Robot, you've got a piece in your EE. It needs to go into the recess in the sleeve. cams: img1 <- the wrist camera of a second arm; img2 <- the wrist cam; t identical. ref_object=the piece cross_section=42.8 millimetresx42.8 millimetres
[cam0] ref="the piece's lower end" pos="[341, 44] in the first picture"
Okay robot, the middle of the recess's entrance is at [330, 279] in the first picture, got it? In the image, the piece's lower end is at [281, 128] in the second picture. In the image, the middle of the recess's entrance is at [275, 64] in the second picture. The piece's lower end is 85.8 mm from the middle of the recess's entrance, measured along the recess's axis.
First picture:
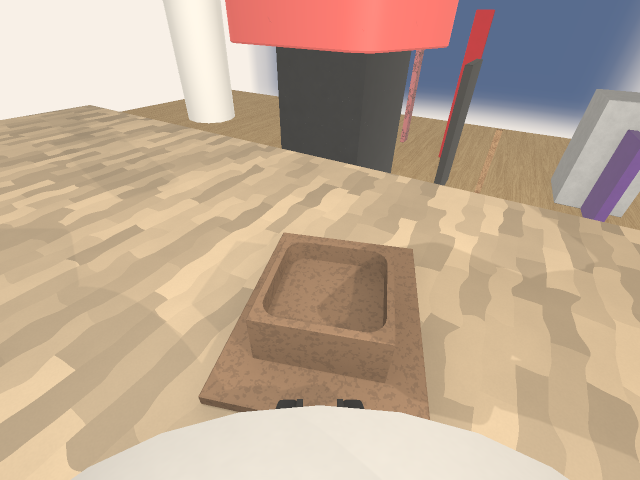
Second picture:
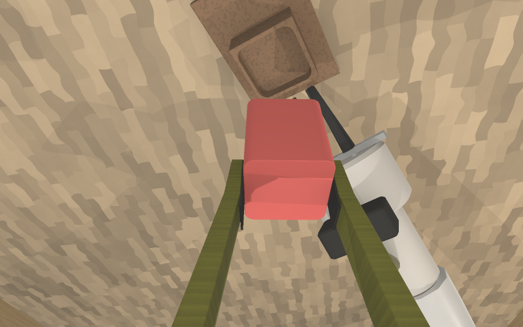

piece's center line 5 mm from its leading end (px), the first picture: [343, 20]
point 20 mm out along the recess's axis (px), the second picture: [276, 75]
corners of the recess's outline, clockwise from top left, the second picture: [234, 52], [289, 22], [314, 75], [263, 100]
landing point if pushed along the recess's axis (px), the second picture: [277, 67]
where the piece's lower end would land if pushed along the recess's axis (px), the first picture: [328, 285]
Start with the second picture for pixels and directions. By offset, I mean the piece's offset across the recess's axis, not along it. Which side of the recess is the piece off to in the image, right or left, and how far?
Right, 1.2 mm
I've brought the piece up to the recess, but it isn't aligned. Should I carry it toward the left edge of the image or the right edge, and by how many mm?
The left edge, 1.2 mm
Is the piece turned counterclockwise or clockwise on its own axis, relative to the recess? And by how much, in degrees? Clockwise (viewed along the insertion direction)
clockwise, 29.1°
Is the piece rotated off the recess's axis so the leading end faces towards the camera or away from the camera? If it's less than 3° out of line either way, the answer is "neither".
neither
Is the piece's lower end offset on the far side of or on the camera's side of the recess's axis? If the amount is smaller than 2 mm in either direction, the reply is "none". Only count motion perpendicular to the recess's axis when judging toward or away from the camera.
far side
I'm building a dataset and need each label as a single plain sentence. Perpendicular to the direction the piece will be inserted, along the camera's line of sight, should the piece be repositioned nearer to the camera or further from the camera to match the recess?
It should be repositioned nearer to the camera.
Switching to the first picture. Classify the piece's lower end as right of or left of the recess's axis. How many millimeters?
left, 0.5 mm
